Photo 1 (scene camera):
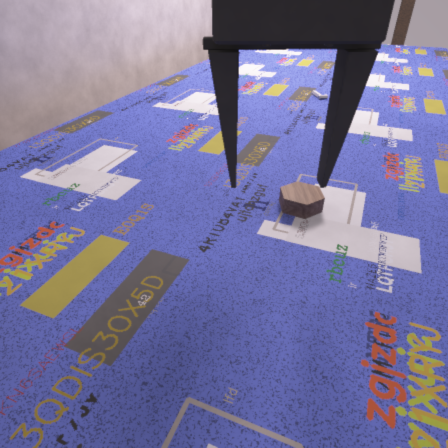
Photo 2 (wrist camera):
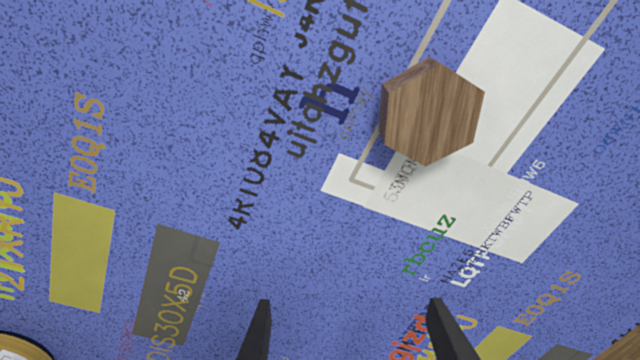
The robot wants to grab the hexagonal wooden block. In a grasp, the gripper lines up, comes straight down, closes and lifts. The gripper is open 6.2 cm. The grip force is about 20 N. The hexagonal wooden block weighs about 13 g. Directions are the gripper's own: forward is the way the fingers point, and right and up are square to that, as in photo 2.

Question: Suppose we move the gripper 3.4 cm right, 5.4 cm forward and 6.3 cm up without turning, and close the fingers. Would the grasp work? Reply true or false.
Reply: true

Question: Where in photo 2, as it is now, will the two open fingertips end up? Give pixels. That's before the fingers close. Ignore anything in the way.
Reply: (351, 111) and (490, 111)

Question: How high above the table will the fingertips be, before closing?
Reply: 0.6 cm
